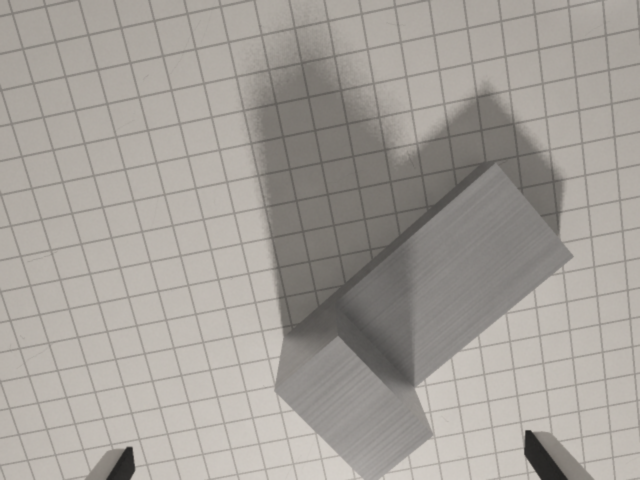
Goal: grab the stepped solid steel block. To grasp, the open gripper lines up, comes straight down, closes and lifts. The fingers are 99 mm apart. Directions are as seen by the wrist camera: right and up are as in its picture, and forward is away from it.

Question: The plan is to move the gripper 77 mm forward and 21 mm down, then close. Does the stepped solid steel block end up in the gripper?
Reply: No
